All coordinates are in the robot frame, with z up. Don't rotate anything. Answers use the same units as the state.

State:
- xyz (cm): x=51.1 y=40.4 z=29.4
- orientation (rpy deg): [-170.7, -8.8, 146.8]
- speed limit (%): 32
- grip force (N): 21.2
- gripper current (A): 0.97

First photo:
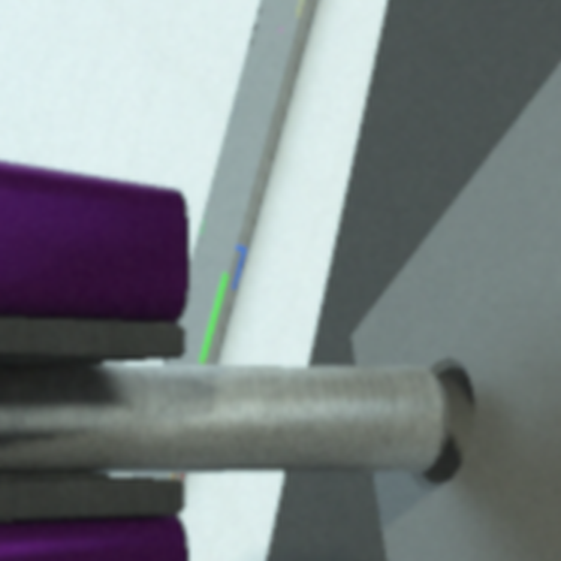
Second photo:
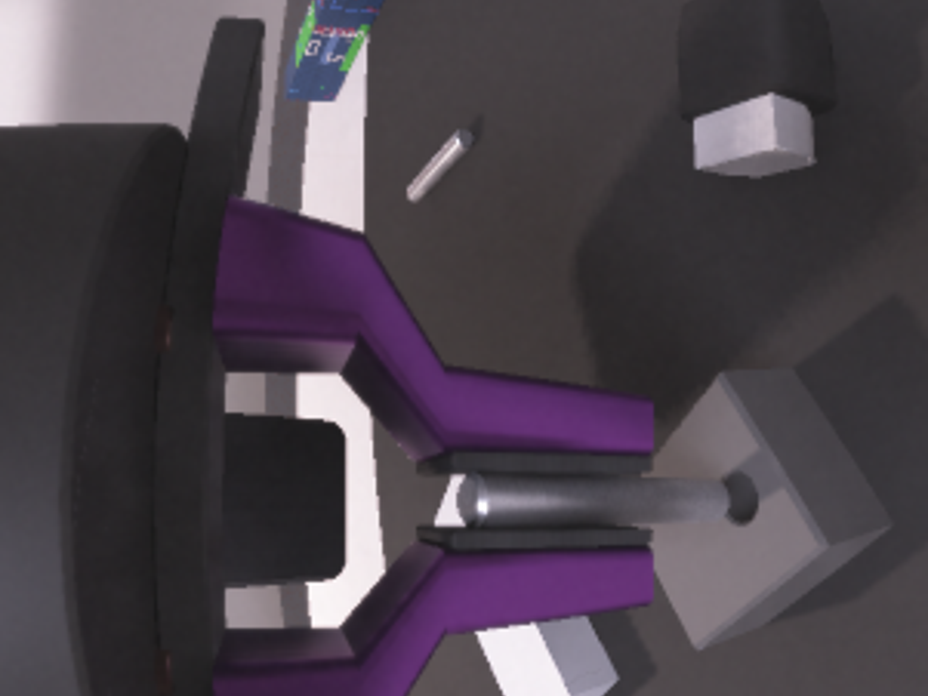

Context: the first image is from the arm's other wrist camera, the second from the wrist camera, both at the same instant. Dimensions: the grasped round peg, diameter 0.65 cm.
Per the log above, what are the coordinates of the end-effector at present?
x=51.1 y=40.4 z=29.4

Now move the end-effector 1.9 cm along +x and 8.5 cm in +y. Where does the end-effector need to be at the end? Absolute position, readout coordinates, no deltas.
x=53.0 y=48.9 z=29.4
